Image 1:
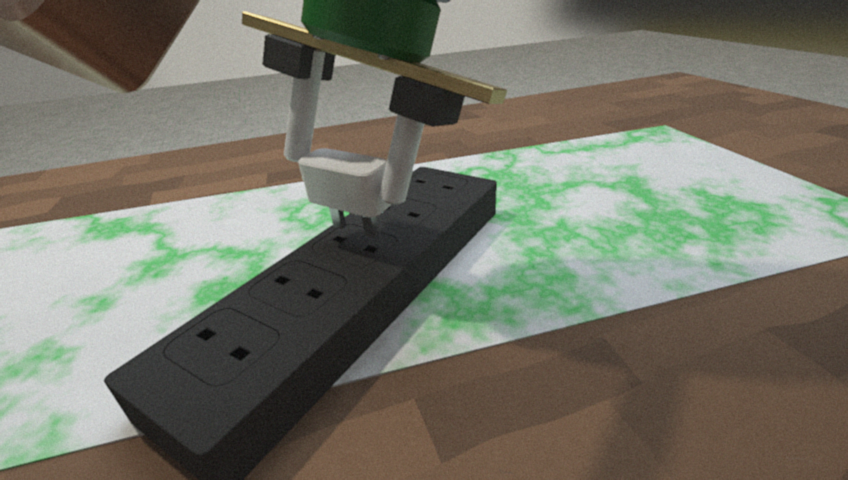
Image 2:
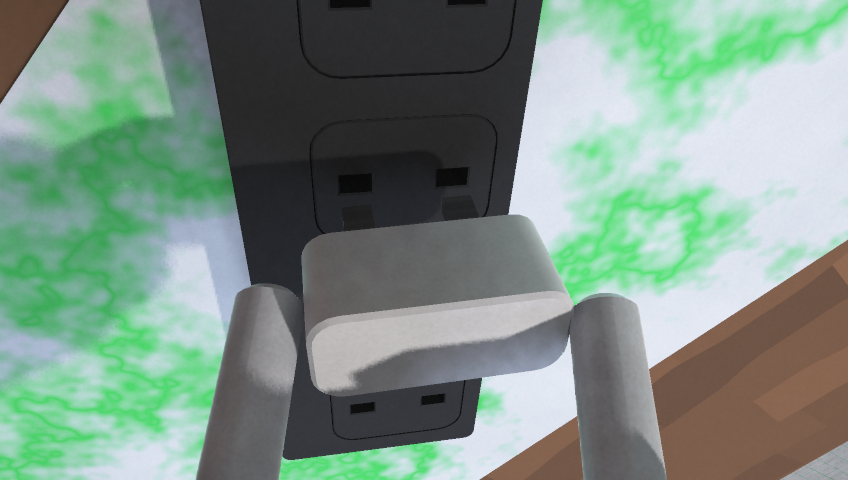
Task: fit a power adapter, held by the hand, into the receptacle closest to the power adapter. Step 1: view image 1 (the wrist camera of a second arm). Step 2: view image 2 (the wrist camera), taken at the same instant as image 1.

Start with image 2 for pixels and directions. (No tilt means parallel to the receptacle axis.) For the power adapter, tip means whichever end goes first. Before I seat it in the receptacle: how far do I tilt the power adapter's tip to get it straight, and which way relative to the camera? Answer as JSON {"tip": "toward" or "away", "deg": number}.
{"tip": "toward", "deg": 2}
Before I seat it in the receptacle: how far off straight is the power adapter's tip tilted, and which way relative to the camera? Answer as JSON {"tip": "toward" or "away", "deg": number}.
{"tip": "away", "deg": 2}
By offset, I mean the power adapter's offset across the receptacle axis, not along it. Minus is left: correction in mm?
1.0 mm
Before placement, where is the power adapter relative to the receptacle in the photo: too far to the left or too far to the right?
It's too far to the left.
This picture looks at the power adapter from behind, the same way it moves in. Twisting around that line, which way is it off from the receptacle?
Counterclockwise.
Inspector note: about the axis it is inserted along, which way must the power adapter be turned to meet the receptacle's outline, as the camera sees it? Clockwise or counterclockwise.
clockwise
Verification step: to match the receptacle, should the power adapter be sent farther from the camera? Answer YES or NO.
NO
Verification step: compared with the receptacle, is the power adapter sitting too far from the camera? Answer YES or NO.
YES
